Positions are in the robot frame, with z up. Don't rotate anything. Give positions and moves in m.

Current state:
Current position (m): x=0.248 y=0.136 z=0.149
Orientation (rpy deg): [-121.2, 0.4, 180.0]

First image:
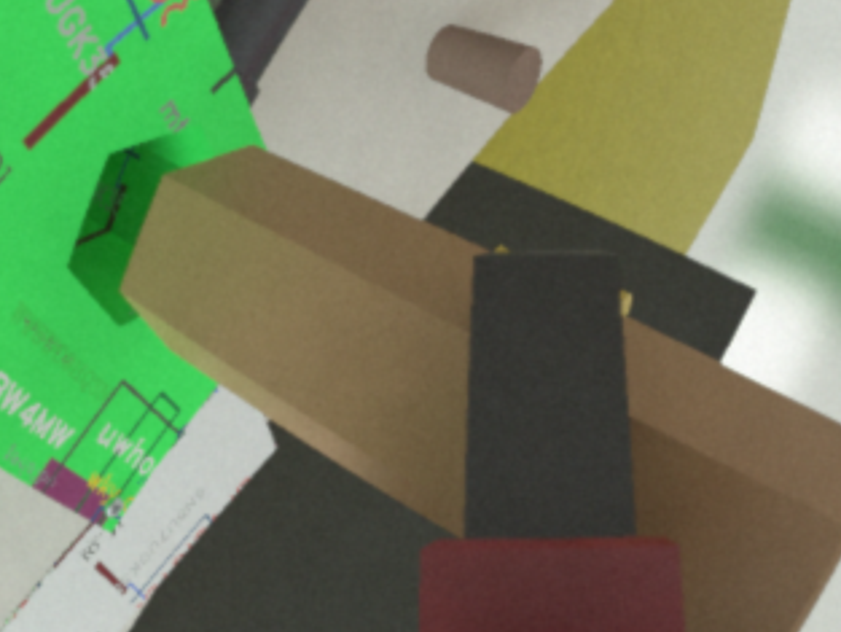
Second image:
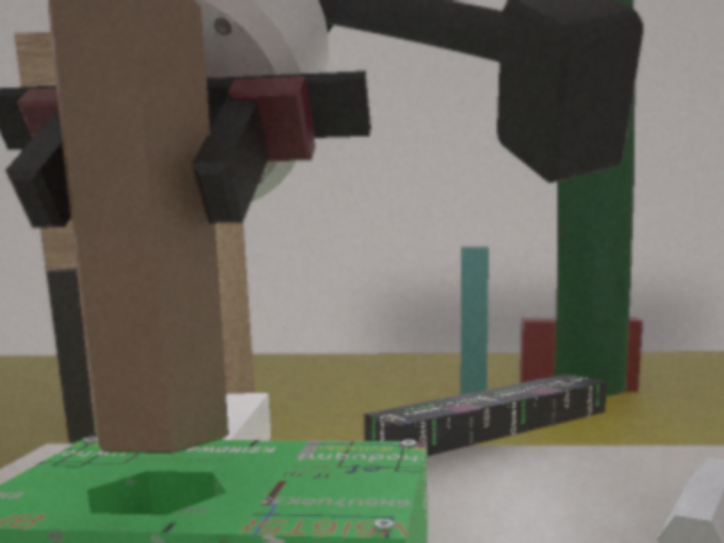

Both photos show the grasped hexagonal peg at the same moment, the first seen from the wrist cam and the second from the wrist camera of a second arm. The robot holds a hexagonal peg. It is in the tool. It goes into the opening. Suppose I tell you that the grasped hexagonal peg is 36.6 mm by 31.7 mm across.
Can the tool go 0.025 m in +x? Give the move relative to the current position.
x=0.025 y=0.000 z=0.000
